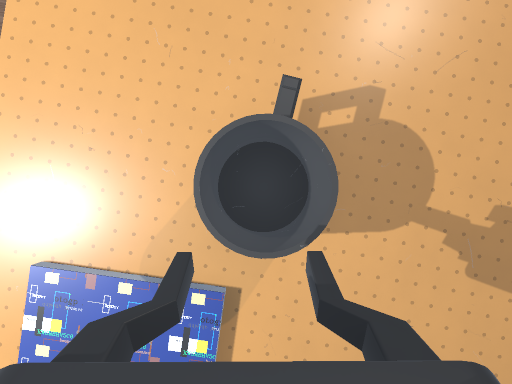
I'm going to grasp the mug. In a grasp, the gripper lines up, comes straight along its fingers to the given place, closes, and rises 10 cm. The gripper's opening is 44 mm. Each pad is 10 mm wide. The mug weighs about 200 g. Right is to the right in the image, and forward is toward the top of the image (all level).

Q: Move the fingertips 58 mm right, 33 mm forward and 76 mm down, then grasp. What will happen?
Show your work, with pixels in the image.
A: Open fingertips: (309, 181) and (377, 180)
Their height above the table: 51 mm
Way in: clear.
The fingers overlap it by 33 mm from their tips.
Width at the pads: 4 mm
Once gripped, the pads press on it about 5° from head-on.
Weight: about 200 g
Center of mass: (266, 178)
The pads can hold that.
Answer: It's held firmly, and lifts cleanly.
